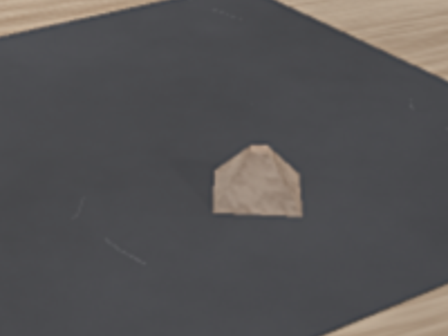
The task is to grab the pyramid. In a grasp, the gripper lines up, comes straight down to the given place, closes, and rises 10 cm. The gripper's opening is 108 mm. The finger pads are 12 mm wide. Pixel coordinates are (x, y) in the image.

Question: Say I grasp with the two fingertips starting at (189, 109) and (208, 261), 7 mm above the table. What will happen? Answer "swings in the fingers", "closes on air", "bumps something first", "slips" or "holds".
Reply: closes on air
